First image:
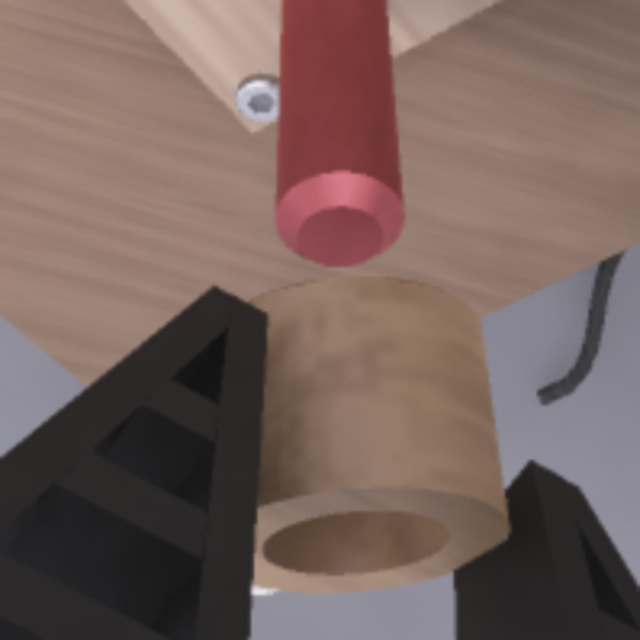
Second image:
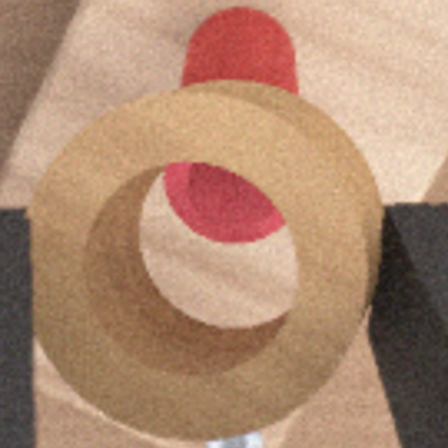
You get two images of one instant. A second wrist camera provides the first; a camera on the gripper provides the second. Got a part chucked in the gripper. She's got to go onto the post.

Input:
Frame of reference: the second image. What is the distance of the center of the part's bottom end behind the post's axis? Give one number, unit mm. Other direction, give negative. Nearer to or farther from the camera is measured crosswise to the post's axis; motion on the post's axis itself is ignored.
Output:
0.1
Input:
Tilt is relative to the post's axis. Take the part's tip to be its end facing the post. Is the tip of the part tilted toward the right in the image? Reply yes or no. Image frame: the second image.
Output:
yes
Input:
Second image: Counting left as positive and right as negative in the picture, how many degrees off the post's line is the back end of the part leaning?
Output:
10°
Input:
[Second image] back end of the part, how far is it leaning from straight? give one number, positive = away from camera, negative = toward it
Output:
-11°
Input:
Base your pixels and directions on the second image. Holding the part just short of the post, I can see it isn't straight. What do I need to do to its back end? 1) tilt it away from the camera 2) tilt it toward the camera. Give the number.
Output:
1
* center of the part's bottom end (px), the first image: (343, 340)
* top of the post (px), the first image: (340, 237)
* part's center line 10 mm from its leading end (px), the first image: (351, 471)
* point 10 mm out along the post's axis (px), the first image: (342, 332)
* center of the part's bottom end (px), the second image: (231, 234)
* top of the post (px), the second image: (234, 185)
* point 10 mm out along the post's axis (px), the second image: (232, 229)
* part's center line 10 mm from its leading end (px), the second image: (204, 257)
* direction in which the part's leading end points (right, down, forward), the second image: [0.32, -0.02, 0.95]
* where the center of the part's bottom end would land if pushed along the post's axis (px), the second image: (234, 186)
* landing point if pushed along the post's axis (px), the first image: (341, 236)
